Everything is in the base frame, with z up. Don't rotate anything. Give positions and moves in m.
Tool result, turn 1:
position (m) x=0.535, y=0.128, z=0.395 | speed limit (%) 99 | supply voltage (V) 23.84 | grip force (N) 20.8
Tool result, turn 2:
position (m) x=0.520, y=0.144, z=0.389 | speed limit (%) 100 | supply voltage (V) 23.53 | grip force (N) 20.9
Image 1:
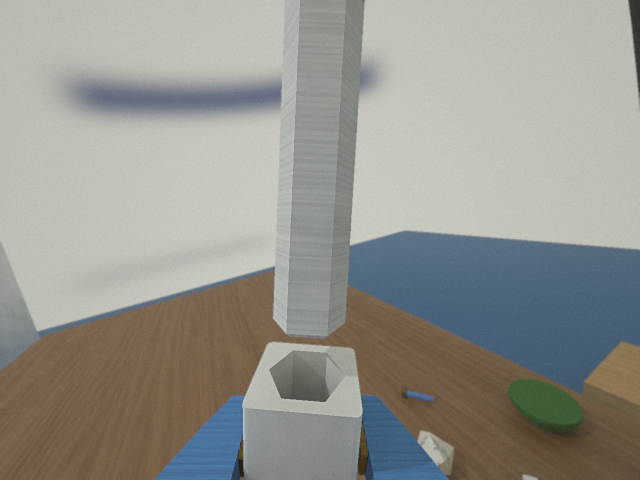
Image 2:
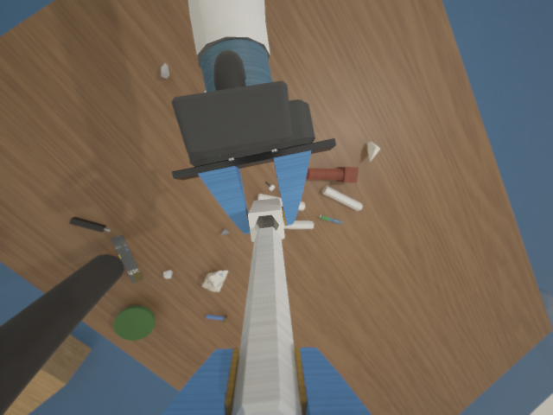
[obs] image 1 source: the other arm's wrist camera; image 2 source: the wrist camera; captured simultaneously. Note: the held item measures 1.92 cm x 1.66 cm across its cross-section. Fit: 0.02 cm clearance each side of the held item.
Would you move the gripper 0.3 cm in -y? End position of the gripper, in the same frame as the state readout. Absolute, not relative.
x=0.520, y=0.141, z=0.389

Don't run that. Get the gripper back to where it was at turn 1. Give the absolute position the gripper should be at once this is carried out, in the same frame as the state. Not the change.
x=0.535, y=0.128, z=0.395
